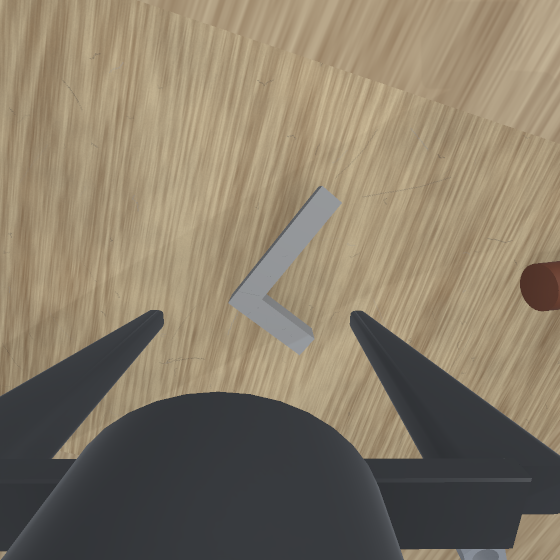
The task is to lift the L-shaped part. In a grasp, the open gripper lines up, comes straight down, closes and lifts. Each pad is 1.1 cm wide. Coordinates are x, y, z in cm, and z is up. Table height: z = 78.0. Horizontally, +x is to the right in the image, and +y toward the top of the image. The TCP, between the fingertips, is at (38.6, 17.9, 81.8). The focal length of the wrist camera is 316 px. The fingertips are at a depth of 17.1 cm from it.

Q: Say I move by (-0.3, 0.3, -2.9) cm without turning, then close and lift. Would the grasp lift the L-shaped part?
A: Yes

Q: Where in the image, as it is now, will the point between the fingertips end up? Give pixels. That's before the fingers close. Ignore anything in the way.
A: (254, 296)

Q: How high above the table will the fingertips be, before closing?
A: 0.8 cm
